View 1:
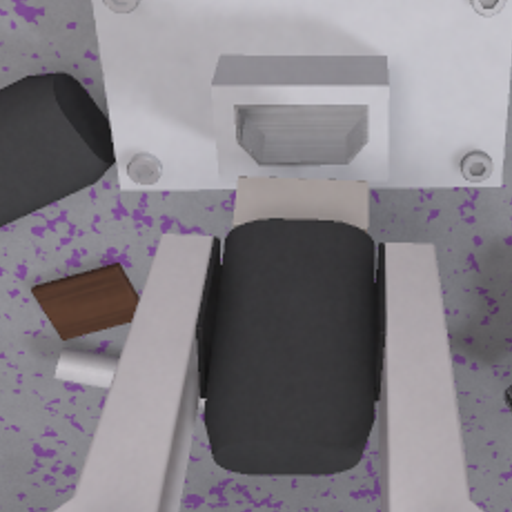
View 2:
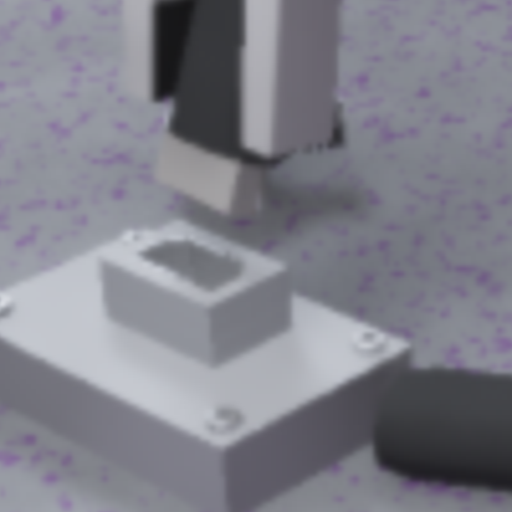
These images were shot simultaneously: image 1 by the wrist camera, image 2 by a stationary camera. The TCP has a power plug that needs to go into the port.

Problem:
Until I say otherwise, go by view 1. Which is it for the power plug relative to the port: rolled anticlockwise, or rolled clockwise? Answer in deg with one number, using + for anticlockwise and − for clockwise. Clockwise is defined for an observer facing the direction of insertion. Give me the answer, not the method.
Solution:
-3.2
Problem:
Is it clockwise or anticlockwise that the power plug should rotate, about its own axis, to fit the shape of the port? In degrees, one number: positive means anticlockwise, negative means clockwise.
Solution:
+3.2
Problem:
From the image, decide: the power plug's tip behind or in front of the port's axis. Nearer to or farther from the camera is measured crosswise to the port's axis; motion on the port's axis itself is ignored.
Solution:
behind
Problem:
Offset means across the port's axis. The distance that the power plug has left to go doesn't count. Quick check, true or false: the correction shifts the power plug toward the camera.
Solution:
True
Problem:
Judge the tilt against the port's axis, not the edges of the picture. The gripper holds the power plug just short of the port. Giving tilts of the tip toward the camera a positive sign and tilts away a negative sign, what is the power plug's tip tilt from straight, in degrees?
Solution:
+22.0°
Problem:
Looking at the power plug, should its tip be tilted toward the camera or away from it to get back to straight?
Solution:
away
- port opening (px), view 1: [302, 135]
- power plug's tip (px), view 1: [303, 196]
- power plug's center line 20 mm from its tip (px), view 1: [297, 298]
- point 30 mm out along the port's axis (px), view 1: [293, 230]
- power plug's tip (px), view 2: [212, 198]
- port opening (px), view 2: [192, 261]
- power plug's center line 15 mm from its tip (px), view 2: [230, 120]
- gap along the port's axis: 10 mm
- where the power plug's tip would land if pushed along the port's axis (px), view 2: [216, 248]
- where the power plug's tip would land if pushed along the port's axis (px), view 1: [306, 165]
